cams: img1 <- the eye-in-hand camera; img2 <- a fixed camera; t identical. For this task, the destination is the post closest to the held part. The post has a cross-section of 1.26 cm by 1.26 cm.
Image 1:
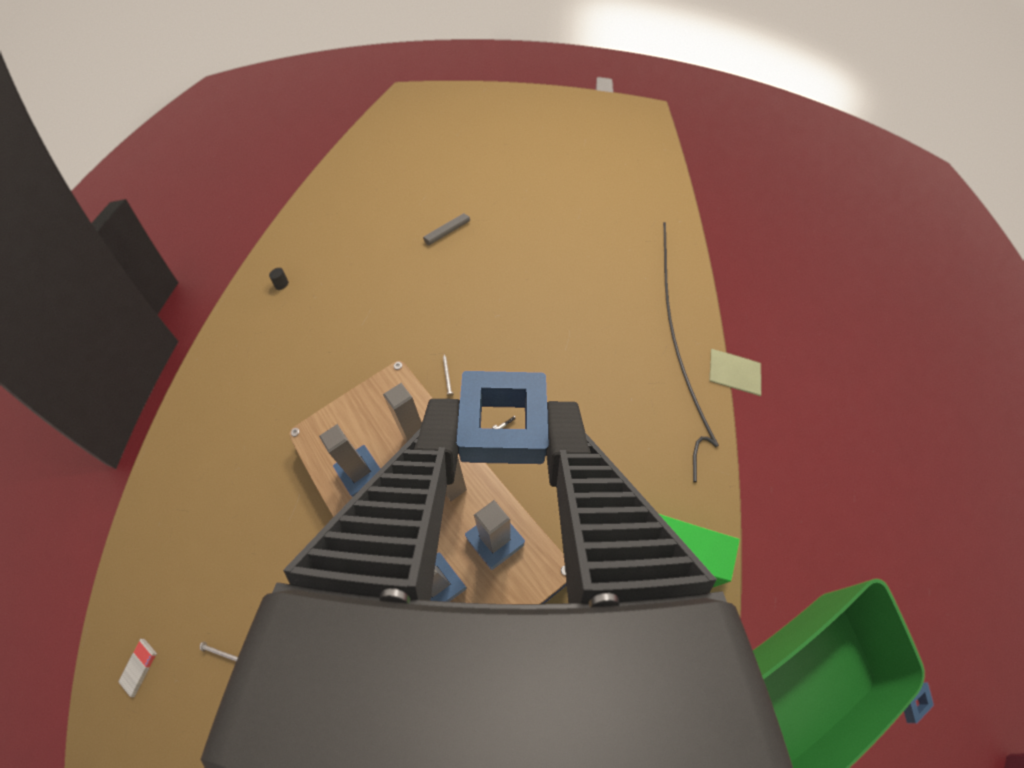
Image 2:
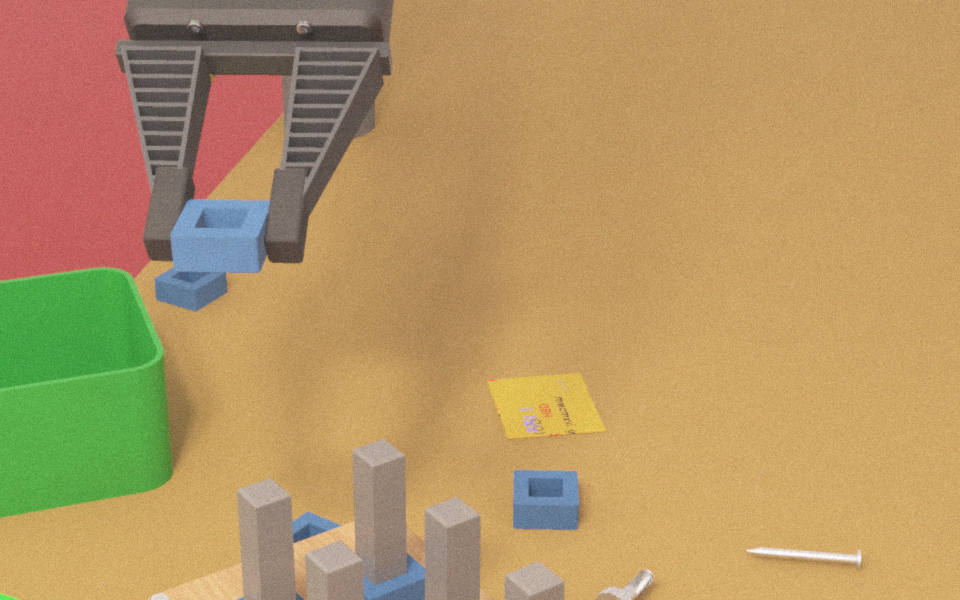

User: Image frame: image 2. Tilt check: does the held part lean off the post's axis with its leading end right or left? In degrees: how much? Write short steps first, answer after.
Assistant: Leading end at (225, 253)
10 mm back along its center line: (222, 222)
If it were straight, that would be at (223, 222)
The difference has a component of 0.9 px left
At about 3.48 px/mm, that's 0.9 / 3.48 = 0.3 mm
Its tail end leans asin(0.3 / 10) = 2° that way, so its leading end points right
=> right, 2°
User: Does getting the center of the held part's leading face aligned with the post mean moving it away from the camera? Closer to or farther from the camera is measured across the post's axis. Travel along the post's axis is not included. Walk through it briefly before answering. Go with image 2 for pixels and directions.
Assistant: Image 2: leading end at (225, 253), post at (263, 490)
Image 1: leading end at (502, 426), post at (491, 516)
Let g be the gap along the axis, d the offset away from image 2's camera, and s the offset to the right in image 2
s ≈ -7.4 mm
In image 2 it looks 69.6 mm out along the axis: 0.85 g + 0.53 d = 69.6
In image 1 it looks 27.0 mm out along the axis: 0.27 g - 0.96 d - 0.05 s = 27.0
Solving: g = 84.4 mm, d = -4.0 mm
=> yes
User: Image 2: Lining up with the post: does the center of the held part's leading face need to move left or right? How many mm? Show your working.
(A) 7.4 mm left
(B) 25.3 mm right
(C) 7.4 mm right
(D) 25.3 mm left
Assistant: Leading end at (225, 253), post at (263, 490)
Gap along the axis ≈ 85.0 mm
Pushed straight on, it lands at (240, 499)
Its miss has a component of 23.7 px left
Scale that way ≈ 3.2 px/mm
Offset = 23.7 / 3.2 = 7.4 mm
=> C
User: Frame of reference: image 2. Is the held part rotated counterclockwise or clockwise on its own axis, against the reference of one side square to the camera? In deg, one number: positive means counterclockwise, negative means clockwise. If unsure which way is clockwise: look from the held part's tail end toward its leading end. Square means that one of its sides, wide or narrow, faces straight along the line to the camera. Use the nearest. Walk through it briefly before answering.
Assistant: Across its leading end, its midline runs from (182, 252) to (267, 254)
Square to the camera, that would run from (181, 257) to (268, 249)
So it's rolled about 14° clockwise
=> -14
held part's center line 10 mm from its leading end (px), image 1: (503, 410)
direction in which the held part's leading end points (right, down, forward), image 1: [-0.03, 0.55, 0.84]
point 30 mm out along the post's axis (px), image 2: (259, 407)
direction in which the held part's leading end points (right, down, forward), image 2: [0.02, 0.88, 0.47]
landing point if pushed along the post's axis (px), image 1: (505, 505)
